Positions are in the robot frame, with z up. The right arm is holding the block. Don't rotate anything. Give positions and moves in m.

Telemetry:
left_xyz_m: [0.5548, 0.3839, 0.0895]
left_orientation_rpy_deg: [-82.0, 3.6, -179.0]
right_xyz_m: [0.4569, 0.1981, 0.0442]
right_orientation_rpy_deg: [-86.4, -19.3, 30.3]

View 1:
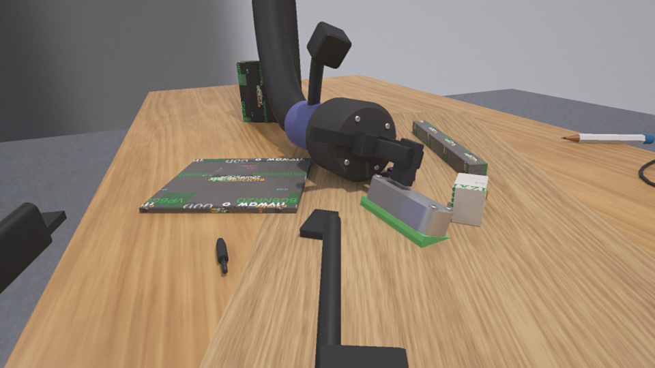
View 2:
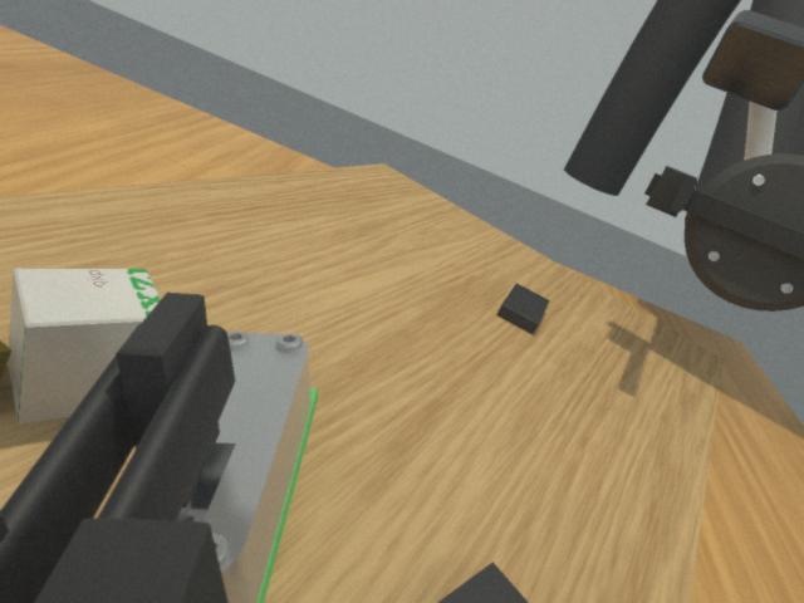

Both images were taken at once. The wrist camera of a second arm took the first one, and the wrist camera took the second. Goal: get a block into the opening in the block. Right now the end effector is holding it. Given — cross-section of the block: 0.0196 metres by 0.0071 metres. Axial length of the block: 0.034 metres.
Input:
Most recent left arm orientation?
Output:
[-82.0, 3.6, -179.0]
